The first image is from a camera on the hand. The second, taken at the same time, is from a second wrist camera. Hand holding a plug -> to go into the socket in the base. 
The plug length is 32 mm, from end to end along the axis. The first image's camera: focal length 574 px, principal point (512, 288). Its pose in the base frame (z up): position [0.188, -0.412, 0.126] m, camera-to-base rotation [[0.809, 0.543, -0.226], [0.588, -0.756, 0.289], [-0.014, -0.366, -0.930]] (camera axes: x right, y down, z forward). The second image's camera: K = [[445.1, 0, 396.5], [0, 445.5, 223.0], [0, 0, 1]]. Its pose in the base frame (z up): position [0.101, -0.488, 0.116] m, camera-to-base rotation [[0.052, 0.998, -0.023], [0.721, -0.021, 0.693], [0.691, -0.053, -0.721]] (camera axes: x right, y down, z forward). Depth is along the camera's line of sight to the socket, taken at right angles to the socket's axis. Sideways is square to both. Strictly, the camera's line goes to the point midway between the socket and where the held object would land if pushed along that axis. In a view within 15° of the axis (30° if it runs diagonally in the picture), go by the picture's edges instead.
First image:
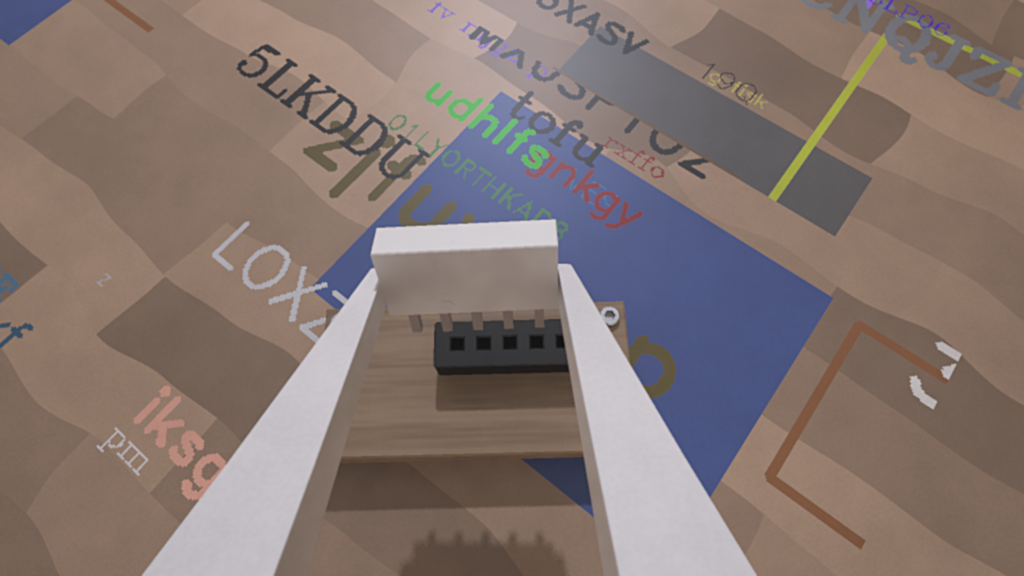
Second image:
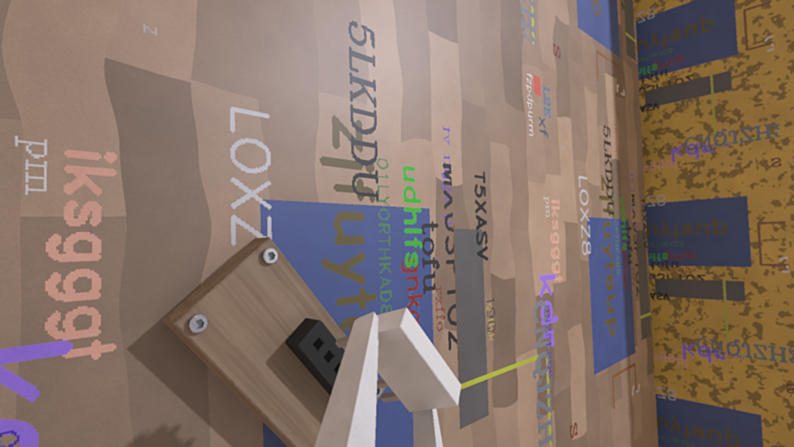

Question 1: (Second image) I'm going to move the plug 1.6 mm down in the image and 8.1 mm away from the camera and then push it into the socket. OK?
Not yet. Swing the plug's tail end 20° down in the image and 8° towards the camera, pivoting on its leading end. Then make that move, and slide it straight in.
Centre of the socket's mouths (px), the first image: (510, 342)
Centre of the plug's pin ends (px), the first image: (478, 326)
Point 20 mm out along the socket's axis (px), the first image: (508, 321)
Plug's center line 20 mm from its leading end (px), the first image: (470, 272)
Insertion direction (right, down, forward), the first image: [0.01, 0.37, 0.93]
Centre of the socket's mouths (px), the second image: (339, 369)
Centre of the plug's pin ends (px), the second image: (361, 371)
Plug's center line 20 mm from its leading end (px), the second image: (405, 363)
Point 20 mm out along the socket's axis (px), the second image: (369, 378)
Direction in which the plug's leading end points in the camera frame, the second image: [-0.83, 0.31, 0.47]
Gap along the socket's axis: 23.4 mm
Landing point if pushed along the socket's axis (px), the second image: (326, 361)
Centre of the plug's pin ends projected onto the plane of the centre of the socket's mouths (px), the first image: (483, 350)
